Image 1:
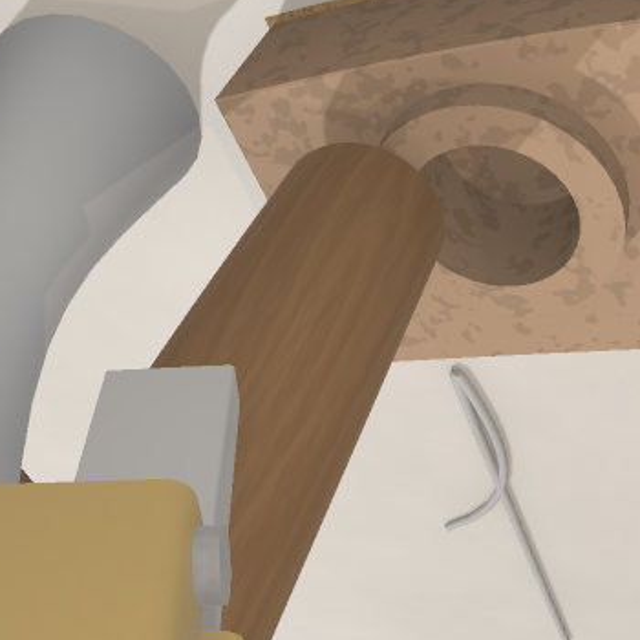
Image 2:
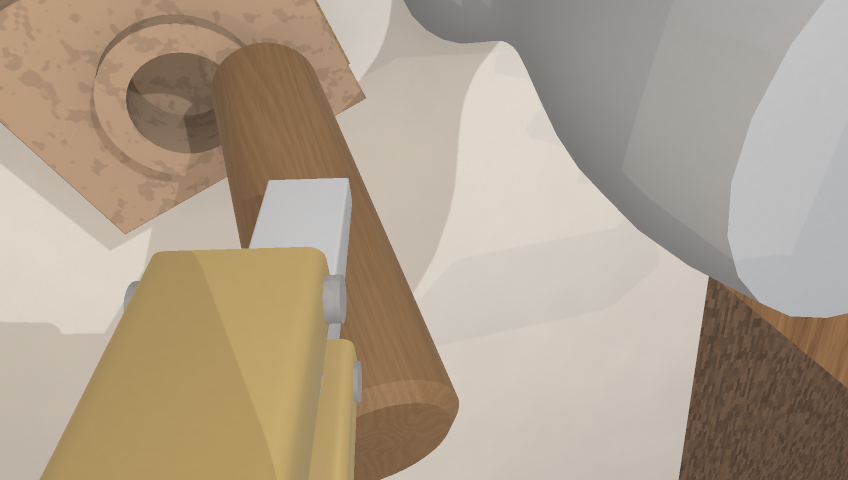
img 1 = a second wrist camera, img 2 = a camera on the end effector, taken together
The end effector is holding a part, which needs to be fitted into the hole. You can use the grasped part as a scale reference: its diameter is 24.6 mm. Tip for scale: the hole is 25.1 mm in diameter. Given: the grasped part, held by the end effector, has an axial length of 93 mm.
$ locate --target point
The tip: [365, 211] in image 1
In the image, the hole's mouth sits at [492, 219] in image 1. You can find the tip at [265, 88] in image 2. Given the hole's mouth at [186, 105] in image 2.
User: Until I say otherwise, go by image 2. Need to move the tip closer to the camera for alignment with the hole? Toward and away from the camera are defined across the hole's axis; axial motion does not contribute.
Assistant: no
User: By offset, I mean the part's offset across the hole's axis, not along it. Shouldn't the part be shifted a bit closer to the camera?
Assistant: No
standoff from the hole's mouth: 1.3 mm
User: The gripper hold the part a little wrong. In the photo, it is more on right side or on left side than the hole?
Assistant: Right side
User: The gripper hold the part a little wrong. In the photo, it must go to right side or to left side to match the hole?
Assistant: Left side
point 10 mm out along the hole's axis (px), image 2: [188, 125]
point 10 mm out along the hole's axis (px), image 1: [477, 264]
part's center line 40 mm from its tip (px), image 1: [263, 390]
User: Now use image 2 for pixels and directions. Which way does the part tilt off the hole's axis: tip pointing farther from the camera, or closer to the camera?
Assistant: closer
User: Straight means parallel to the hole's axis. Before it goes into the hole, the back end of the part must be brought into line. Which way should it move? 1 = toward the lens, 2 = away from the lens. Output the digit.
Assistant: 1
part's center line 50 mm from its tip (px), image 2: [310, 230]
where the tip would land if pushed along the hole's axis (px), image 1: [367, 206]
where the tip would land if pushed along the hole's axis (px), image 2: [264, 85]
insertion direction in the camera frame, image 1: [0.29, -0.77, 0.56]
